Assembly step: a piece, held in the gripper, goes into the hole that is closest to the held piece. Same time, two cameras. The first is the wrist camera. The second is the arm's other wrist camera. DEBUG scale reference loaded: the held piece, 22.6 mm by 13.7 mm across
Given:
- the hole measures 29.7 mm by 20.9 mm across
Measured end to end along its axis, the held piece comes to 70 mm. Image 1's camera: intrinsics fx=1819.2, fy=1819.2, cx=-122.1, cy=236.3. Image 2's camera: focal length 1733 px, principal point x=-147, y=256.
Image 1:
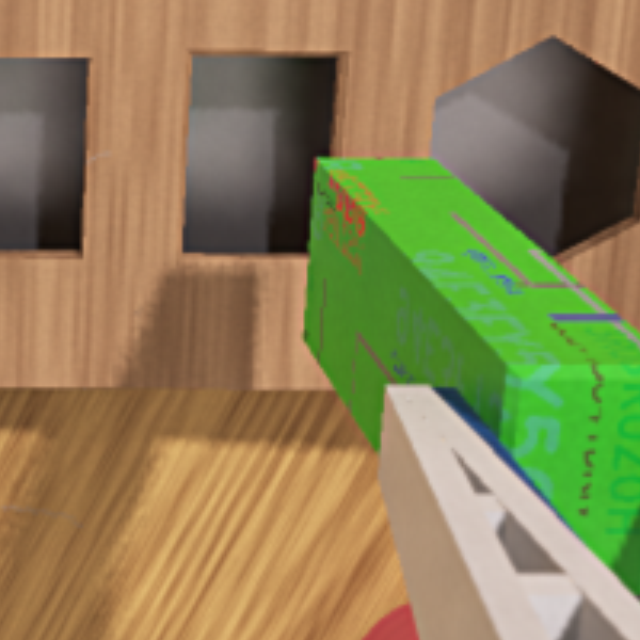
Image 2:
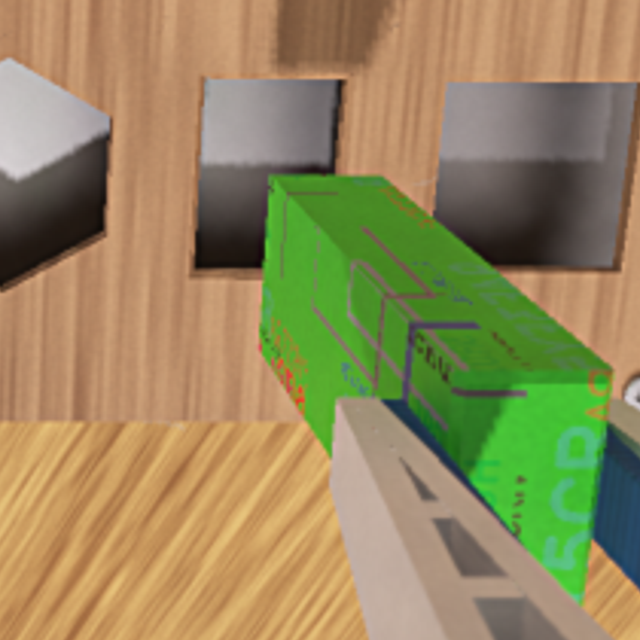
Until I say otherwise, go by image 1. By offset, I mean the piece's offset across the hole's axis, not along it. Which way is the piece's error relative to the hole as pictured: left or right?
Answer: Right
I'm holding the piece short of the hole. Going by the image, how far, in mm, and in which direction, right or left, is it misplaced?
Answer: 4 mm, right
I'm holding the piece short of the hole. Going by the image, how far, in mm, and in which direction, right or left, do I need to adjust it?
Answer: 4 mm, left
